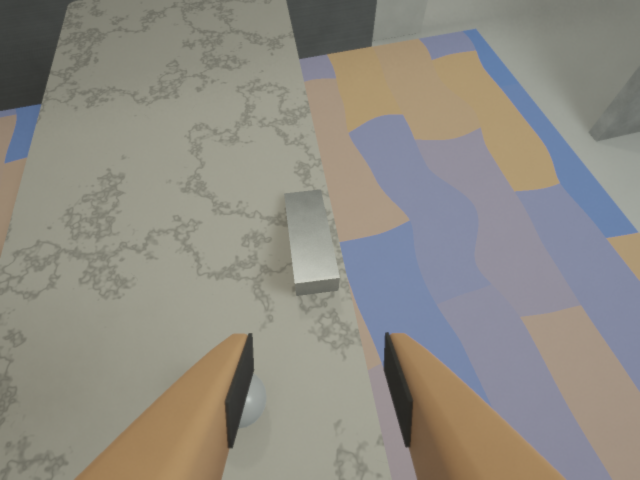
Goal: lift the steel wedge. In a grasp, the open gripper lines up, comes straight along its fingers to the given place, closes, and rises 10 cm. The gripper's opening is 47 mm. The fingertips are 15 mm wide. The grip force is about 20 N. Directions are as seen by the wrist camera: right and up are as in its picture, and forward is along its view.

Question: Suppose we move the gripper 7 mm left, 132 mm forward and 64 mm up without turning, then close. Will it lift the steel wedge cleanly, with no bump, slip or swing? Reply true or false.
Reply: false

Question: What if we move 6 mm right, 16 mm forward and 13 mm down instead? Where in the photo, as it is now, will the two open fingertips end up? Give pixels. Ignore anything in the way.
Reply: (276, 372) and (393, 371)

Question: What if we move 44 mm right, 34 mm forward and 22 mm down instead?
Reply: (365, 379) and (471, 379)

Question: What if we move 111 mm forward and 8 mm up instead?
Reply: (282, 290) and (356, 290)

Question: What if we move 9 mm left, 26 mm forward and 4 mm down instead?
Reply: (241, 342) and (352, 342)

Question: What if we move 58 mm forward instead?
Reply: (272, 319) and (365, 319)

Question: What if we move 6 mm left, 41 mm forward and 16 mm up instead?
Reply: (255, 292) and (357, 292)

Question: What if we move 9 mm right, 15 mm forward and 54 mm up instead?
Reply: (281, 205) and (399, 205)
